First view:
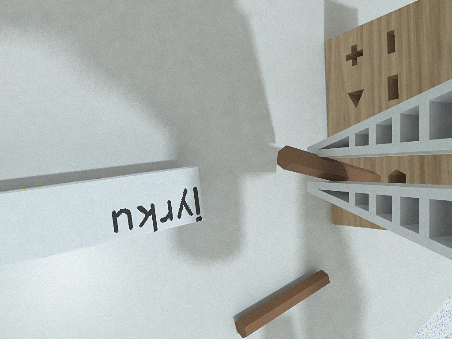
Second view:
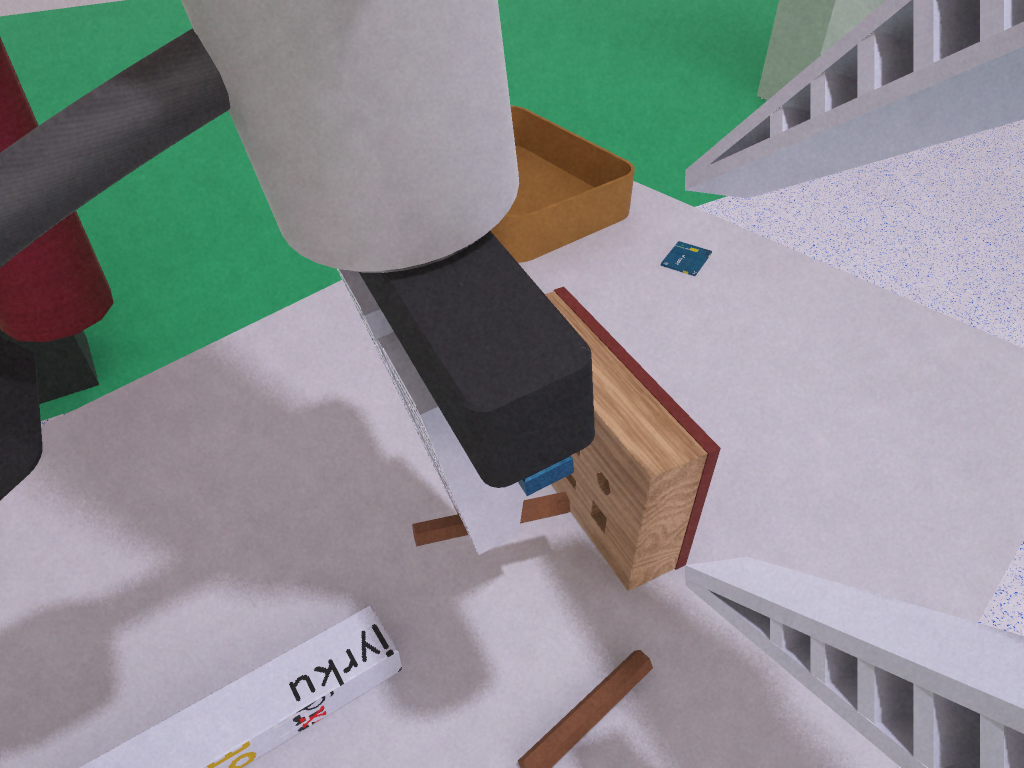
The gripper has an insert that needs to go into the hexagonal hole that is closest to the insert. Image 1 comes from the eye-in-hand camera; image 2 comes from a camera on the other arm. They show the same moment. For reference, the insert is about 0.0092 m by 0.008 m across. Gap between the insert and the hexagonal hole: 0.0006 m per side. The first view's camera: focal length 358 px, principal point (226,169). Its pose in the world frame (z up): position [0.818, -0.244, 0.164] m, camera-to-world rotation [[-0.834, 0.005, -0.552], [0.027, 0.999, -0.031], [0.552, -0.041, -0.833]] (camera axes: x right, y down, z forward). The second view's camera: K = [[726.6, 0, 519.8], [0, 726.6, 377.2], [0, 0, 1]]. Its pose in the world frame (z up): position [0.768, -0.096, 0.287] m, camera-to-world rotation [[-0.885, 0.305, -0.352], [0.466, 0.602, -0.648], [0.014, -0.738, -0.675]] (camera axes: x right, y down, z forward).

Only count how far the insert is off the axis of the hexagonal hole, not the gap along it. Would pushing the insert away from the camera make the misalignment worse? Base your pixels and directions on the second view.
Yes
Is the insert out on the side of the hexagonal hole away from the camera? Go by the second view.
Yes
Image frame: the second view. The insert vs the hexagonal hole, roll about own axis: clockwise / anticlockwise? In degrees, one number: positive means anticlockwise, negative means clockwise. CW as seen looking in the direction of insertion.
-2
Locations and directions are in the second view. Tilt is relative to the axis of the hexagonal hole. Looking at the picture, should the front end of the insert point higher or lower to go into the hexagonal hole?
higher
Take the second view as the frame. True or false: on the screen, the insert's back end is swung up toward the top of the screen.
True
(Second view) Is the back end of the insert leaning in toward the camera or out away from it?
away
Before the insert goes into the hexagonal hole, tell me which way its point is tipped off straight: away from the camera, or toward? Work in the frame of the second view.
Toward
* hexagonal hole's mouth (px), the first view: (396,180)
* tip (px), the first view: (372,181)
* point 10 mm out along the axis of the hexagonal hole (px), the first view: (384,180)
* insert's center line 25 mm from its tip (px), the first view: (340,172)
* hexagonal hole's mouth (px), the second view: (603,483)
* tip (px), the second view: (566,502)
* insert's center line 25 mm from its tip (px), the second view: (504,515)
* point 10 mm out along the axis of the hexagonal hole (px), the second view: (581,492)
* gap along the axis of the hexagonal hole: 16.9 mm
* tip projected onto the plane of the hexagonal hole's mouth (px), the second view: (603,486)
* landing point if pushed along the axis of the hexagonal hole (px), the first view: (393,180)
